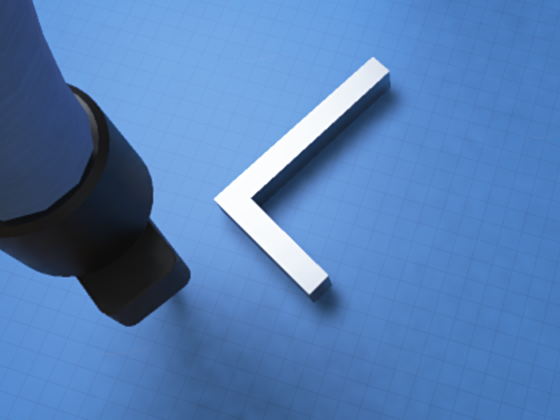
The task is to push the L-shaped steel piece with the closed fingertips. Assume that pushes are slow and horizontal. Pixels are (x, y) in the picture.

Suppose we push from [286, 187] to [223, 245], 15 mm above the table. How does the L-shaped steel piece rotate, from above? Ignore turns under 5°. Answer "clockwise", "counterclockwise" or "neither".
neither
